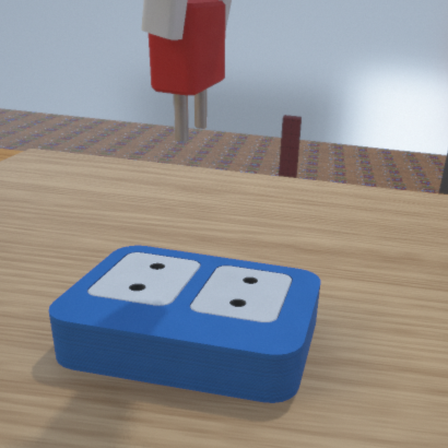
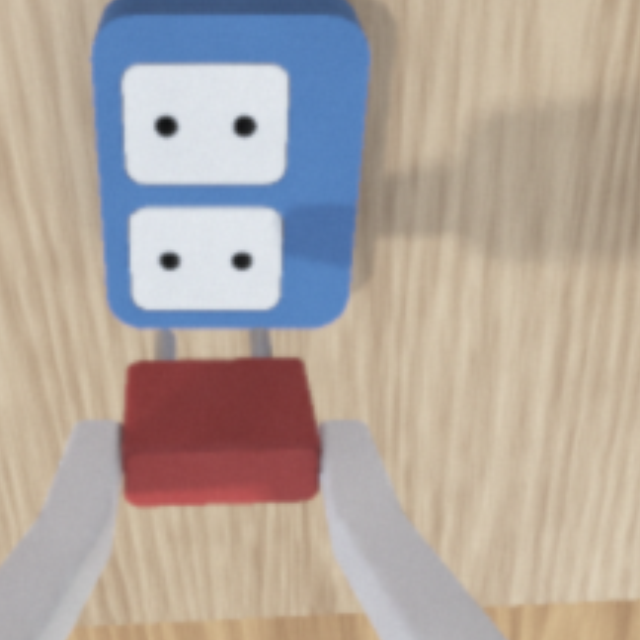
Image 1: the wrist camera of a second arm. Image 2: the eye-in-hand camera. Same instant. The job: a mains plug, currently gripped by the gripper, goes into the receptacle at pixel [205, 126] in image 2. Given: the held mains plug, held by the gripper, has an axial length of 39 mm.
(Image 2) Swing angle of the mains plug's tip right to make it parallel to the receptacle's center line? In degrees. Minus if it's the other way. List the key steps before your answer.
Tip at [212, 335]
30 mm back along its center line: [219, 439]
If it were straight, that would be at [212, 439]
The difference has a component of 7.1 px right
At about 5.7 px/mm, that's 7.1 / 5.7 = 1.2 mm
Its tail end leans asin(1.2 / 30) = 2° that way, so its tip points left
Answer: 2
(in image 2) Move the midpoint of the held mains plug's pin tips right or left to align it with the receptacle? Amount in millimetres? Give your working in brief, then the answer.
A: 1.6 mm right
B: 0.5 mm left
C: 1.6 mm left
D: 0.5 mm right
Tip at [212, 335], receptacle at [205, 126]
Gap along the axis ≈ 57.0 mm
Pushed straight in, it lands at [211, 198]
Its miss has a component of 6.5 px right
Scale that way ≈ 4.04 px/mm
Offset = 6.5 / 4.04 = 1.6 mm
Answer: C
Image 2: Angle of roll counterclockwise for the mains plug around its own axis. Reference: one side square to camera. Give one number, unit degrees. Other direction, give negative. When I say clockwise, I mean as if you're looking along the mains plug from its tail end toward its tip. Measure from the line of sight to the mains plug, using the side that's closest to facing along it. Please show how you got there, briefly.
Across its tip, its midline runs from [154, 336] to [269, 333]
Square to the camera, that would run from [155, 339] to [269, 331]
So it's rolled about 3° clockwise
Answer: -3
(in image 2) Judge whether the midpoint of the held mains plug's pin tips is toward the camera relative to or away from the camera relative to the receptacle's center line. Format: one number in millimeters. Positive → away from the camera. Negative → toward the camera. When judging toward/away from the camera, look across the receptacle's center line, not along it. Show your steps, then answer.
Image 2: tip at [212, 335], receptacle at [205, 126]
Image 1: tip at [191, 134], receptacle at [244, 291]
Let g be the gap along the axis, d the offset away from image 2's camera, and s the offset to the right in image 2
s ≈ 1.6 mm
In image 2 it looks 41.7 mm out along the axis: 0.42 g + 0.91 d - 0.01 s = 41.7
In image 1 it looks 51.6 mm out along the axis: 0.88 g + 0.11 d - 0.46 s = 51.6
Solving: g = 57.0 mm, d = 19.5 mm
Answer: 19.5
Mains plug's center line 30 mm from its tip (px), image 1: [189, 35]
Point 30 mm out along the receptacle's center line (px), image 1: [247, 217]
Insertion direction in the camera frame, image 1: [-0.09, 0.88, 0.47]
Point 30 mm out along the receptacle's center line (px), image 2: [204, 185]
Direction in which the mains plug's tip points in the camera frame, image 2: [-0.04, -0.51, 0.86]
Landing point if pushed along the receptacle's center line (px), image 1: [193, 285]
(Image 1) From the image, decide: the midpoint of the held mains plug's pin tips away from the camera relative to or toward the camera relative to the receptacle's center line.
Away
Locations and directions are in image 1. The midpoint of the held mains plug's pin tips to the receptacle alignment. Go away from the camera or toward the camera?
Toward
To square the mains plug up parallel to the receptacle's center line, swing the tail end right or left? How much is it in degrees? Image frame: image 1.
Right, 1°
